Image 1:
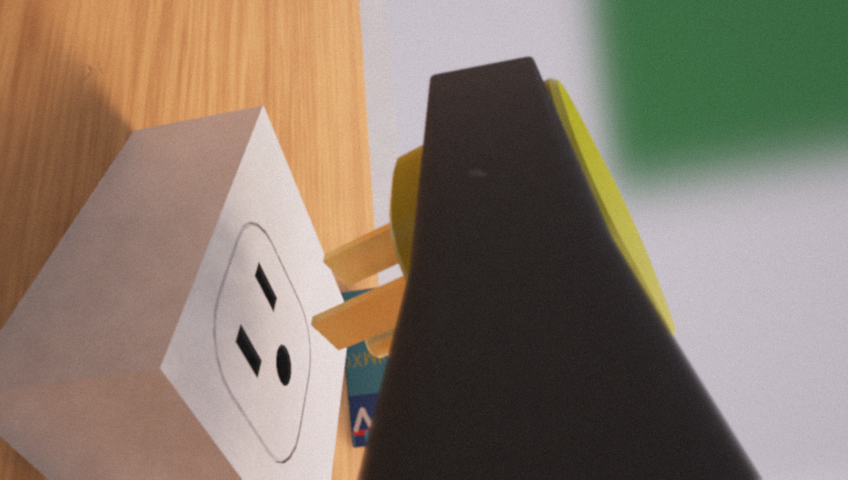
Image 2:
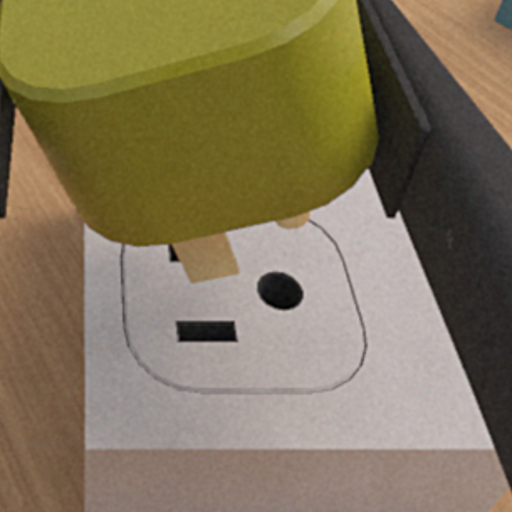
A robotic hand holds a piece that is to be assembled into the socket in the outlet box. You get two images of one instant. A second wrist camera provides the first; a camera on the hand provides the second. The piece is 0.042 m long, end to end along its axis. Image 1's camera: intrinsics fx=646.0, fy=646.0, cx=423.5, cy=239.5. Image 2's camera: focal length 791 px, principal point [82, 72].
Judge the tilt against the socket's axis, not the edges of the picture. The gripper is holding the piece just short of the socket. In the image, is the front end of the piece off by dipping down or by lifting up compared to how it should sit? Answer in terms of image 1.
down

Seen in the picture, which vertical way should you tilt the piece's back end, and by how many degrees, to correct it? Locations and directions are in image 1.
Down, 13°

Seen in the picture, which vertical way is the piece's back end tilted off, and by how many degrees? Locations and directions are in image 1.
Up, 13°

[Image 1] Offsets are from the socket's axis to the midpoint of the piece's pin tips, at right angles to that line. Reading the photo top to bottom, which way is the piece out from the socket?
Toward the top

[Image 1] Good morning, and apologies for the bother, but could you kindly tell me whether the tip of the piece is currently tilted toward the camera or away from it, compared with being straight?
Away

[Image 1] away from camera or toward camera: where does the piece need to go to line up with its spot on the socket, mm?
toward camera, 0.9 mm

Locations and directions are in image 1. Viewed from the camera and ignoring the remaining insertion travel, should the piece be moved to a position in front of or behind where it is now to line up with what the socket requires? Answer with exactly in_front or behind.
in_front

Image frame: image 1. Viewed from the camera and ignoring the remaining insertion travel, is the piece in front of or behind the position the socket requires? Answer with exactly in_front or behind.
behind
